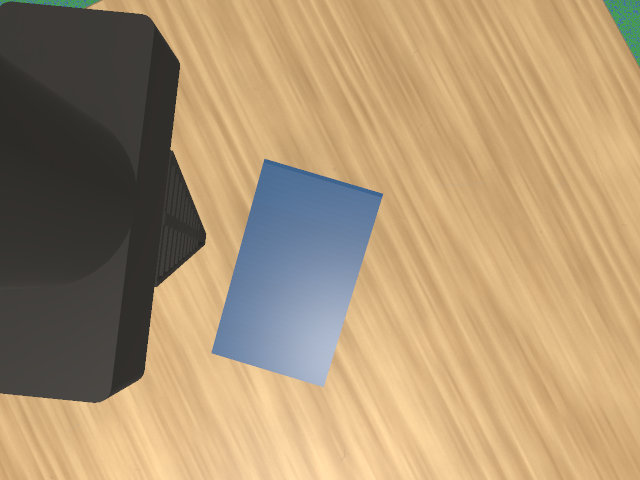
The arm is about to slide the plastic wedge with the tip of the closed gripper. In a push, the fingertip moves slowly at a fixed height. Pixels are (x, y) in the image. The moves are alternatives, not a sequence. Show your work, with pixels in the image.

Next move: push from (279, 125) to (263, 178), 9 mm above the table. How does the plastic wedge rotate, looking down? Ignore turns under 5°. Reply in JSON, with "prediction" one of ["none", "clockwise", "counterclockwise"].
Center of mass: (302, 251)
Looking along the push, its line passes 30 mm right of the center of mass.
Pushing on the right turns it counterclockwise.
Answer: {"prediction": "counterclockwise"}

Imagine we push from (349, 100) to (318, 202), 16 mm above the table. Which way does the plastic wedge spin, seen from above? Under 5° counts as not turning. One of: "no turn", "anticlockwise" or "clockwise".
Center of mass: (302, 251)
Looking along the push, its line passes 1 mm left of the center of mass.
That leaves almost no lever to turn it.
Answer: no turn
